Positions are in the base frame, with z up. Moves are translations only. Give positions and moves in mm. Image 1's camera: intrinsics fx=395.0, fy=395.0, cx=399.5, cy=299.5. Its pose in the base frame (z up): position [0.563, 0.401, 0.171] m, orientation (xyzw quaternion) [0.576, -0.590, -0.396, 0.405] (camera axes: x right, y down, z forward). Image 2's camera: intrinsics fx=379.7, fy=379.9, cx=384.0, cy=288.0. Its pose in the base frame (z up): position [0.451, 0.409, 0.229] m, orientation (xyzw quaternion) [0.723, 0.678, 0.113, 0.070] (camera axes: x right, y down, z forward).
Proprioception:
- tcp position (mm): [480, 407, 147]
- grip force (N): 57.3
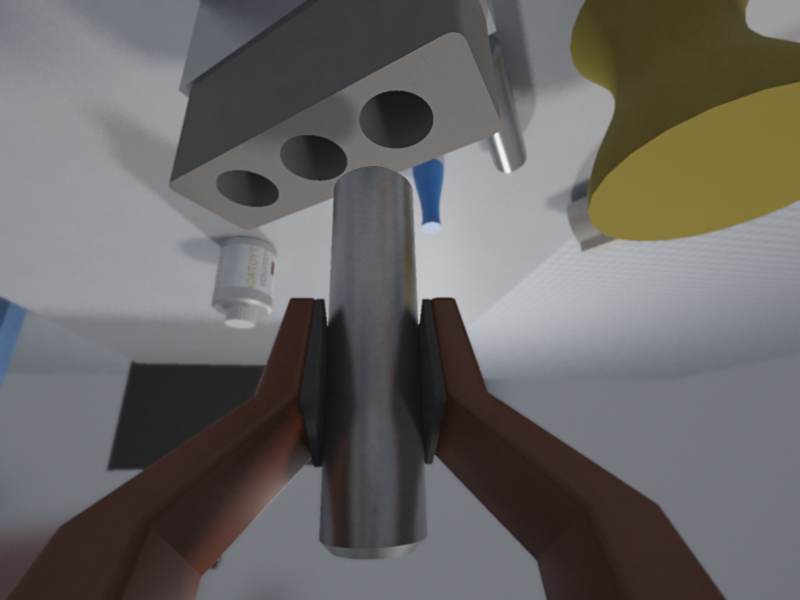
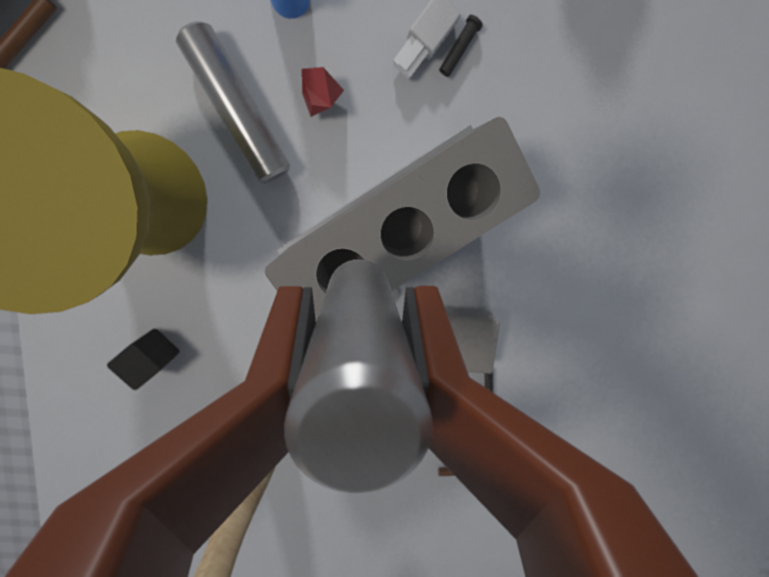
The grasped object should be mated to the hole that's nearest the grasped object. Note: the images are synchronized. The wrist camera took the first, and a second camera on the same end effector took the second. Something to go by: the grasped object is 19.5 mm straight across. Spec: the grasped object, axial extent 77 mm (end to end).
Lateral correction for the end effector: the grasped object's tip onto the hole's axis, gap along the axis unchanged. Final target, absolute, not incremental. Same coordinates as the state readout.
[480, 401, 147]

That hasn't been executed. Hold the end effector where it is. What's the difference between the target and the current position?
[0, 0, 0]
